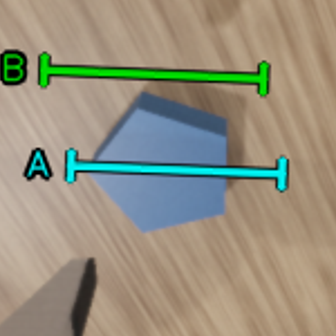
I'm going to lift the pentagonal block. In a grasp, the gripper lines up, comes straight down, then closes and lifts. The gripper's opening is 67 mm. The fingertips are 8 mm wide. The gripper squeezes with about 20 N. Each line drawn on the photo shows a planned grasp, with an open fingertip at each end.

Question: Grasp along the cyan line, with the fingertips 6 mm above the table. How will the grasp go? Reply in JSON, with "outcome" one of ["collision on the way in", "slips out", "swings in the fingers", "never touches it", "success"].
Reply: {"outcome": "success"}
